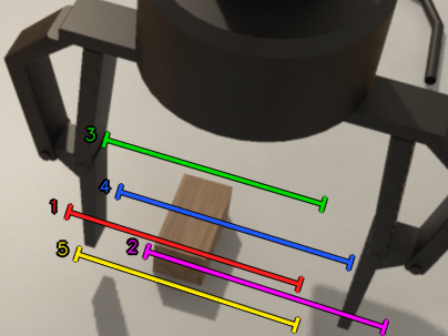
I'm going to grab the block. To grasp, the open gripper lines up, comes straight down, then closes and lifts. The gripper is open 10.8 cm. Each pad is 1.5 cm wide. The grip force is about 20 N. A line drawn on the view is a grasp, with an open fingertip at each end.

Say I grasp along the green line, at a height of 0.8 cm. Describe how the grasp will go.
The fingers miss it, and close on air.
